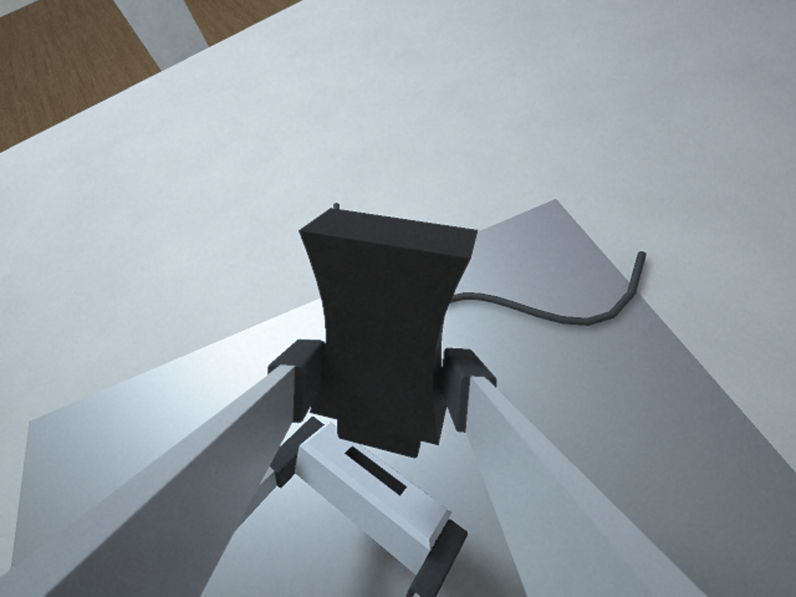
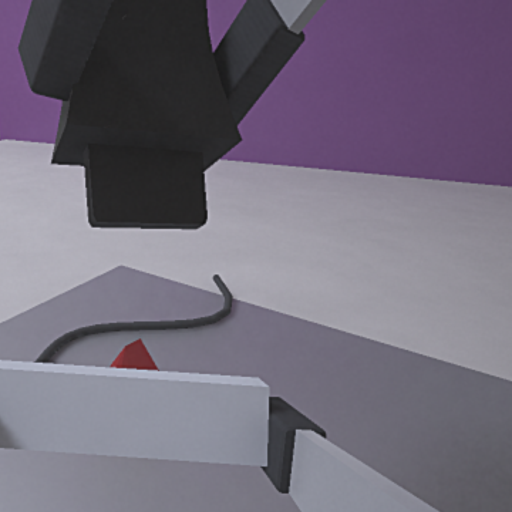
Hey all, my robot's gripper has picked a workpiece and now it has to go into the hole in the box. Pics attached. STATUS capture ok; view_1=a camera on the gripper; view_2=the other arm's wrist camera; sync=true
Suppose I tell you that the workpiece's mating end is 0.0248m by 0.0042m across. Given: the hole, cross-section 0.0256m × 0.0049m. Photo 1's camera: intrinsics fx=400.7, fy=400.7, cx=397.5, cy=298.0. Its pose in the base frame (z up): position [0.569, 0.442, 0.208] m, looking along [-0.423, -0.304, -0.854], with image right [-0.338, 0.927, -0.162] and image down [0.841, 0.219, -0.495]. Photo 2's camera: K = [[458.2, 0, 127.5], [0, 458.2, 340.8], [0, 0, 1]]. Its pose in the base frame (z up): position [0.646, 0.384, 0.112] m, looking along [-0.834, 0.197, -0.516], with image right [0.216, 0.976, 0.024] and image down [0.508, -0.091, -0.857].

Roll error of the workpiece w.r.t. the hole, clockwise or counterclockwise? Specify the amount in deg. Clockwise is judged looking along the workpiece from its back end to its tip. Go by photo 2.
counterclockwise, 18°

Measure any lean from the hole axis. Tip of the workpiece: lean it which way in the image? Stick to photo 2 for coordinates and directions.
Left

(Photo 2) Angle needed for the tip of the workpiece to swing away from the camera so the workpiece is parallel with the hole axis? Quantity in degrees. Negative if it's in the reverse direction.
-6

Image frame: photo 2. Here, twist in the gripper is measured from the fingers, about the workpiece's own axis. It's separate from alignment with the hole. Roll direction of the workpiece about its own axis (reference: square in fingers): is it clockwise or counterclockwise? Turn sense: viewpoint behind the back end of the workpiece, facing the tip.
clockwise

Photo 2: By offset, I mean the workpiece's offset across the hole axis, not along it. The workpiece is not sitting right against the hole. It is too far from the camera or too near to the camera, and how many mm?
Too near to the camera, by 14 mm.

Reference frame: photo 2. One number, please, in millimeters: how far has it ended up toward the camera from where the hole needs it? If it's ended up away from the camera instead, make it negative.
+14 mm
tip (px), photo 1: x=378, y=443
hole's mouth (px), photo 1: x=375, y=469
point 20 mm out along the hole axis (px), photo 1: x=387, y=432
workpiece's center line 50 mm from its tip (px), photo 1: x=387, y=299
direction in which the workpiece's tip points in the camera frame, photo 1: [-0.07, 0.87, 0.50]
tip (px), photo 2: x=149, y=226
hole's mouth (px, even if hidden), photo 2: x=123, y=370
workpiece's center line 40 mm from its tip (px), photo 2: x=135, y=34
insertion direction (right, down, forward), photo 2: [-0.07, 0.99, -0.12]
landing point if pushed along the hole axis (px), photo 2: x=140, y=368
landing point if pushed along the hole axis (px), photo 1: x=360, y=501

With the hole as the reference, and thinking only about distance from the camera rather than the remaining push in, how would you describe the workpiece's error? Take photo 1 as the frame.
Closer to the camera than the target
